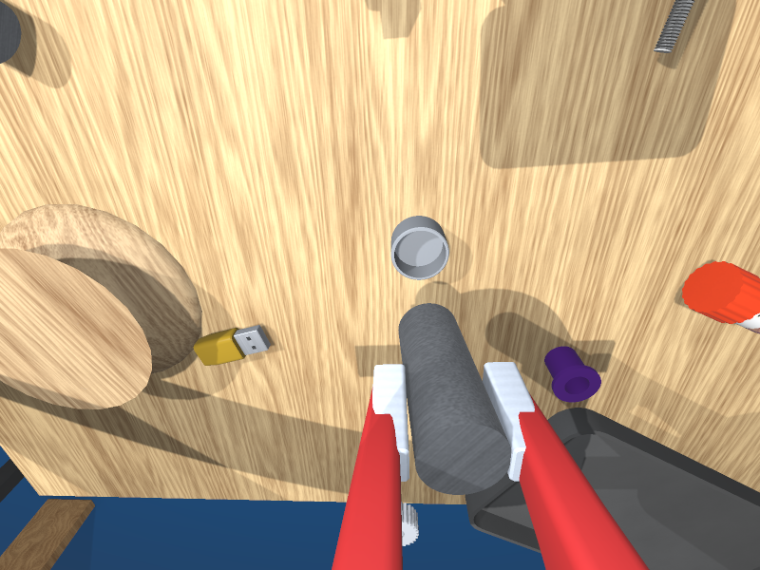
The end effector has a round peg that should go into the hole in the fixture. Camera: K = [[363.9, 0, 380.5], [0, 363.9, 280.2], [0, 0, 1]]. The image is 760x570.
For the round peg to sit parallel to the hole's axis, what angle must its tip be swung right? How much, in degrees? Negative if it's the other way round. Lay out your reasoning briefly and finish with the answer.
Tip at (427, 329)
50 mm back along its center line: (463, 460)
If it were straight, that would be at (448, 477)
The difference has a component of 17.4 px right
At about 5.07 px/mm, that's 17.4 / 5.07 = 3.4 mm
Its rear end leans asin(3.4 / 50) = 4° that way, so its tip points left
Final answer: 4
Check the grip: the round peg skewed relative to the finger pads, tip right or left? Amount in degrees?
Left, 3 degrees
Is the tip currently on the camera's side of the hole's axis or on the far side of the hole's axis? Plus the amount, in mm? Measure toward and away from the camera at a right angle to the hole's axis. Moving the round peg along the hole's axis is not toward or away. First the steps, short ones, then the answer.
Tip at (427, 329), hole at (420, 255)
Gap along the axis ≈ 29.1 mm
Pushed straight in, it lands at (421, 285)
Its miss has a component of 30.2 px away from the camera
Scale that way ≈ 2.31 px/mm
Offset = 30.2 / 2.31 = 13.1 mm
Final answer: Far side, 13.1 mm
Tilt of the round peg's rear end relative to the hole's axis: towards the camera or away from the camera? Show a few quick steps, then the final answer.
If it were straight, the round peg would be seen about 37° from end-on
It's seen about 32° from end-on
Its rear end leans 37 - 32 = 5° towards the camera, so its tip points away from the camera
Final answer: Towards
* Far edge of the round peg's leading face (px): (431, 353)
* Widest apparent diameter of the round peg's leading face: 59 px
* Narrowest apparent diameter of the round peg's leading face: 50 px
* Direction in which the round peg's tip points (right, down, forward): [-0.02, -0.39, 0.92]
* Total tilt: 7 degrees
